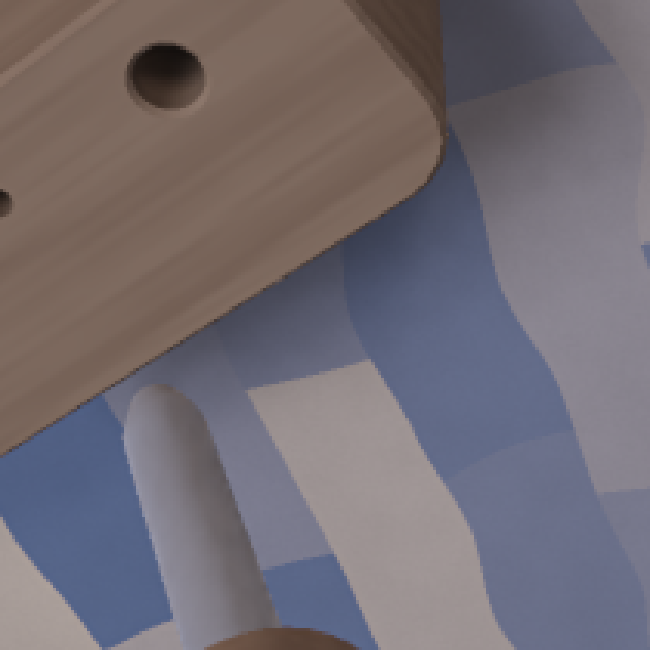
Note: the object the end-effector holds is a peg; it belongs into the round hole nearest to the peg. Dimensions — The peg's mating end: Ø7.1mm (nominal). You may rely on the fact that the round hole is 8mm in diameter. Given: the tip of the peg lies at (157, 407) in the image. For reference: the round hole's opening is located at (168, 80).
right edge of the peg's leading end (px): (184, 408)
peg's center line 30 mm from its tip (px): (225, 616)
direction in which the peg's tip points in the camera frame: [-0.26, -0.51, 0.82]
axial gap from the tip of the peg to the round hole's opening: 54.0 mm
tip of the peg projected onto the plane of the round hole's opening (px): (200, 90)
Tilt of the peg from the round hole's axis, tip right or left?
left
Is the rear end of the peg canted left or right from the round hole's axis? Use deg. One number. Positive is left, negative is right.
-13
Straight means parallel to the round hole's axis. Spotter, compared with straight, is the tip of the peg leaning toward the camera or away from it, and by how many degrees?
Away from the camera, 11°
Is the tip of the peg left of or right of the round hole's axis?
right
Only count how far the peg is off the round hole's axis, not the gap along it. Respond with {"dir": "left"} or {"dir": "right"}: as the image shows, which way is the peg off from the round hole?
{"dir": "right"}
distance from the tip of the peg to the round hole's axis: 3.5 mm
